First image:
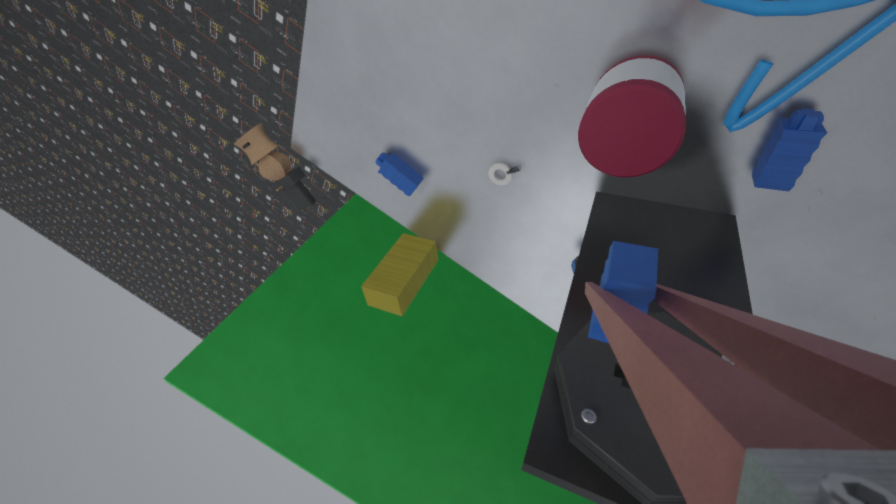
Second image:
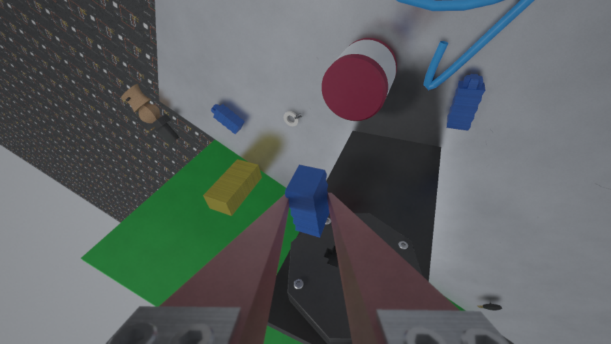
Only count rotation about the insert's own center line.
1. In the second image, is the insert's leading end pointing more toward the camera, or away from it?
Away
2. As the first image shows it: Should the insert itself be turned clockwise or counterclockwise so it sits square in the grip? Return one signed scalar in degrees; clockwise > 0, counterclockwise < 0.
-20.8
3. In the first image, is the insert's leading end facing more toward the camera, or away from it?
Away
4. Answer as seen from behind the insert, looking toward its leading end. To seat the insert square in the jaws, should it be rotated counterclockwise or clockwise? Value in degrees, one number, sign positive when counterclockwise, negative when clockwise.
20.8
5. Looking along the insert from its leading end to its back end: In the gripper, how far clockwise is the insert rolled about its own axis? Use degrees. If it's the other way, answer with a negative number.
-20.8
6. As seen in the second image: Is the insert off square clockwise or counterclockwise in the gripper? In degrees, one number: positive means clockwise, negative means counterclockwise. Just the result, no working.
20.8
